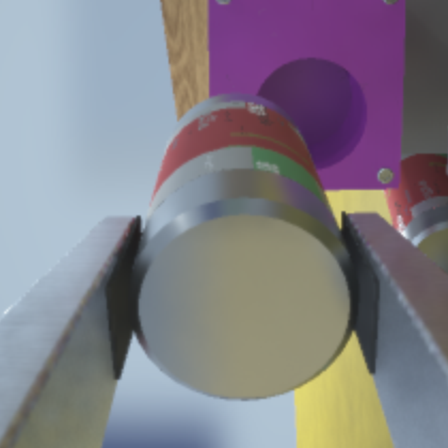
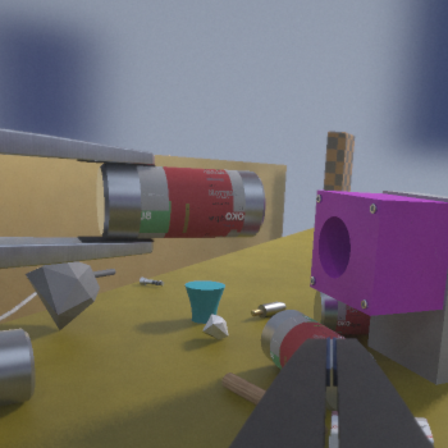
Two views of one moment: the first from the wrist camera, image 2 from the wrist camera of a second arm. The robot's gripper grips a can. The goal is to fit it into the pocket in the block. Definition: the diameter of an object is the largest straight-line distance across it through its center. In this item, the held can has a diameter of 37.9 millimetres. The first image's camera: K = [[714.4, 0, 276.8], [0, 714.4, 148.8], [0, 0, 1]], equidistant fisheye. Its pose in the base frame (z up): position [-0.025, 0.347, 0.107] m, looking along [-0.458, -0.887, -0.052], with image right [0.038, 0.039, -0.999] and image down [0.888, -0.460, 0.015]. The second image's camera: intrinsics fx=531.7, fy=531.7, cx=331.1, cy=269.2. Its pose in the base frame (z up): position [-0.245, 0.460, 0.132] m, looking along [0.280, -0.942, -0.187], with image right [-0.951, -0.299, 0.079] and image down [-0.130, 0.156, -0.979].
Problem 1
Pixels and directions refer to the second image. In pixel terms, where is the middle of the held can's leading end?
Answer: [254, 204]

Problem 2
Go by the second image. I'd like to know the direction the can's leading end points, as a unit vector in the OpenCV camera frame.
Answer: [0.87, -0.04, 0.49]

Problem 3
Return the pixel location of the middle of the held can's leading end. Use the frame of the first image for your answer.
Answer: [236, 160]

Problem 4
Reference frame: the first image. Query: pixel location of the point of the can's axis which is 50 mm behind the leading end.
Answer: [240, 233]

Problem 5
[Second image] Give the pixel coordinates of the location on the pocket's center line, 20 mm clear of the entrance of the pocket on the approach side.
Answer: [306, 247]

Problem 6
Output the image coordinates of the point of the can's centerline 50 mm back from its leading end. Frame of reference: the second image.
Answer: [166, 202]

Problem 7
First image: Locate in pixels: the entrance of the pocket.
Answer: [310, 115]

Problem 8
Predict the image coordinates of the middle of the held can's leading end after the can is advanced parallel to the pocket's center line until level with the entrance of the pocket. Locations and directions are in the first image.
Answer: [236, 117]

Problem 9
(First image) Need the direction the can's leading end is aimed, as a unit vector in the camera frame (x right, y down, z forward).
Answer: [-0.07, -0.28, 0.96]

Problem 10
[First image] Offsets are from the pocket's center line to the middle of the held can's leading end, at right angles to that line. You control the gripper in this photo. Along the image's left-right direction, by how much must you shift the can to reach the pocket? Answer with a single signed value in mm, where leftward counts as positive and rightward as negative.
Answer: -25.6 mm

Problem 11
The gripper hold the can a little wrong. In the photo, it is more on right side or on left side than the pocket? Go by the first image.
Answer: Left side

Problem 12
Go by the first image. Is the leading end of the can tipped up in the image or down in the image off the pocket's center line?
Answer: up

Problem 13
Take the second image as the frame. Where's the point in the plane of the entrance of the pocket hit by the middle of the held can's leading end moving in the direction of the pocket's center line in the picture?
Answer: [336, 207]

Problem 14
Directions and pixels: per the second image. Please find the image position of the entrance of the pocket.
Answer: [333, 247]
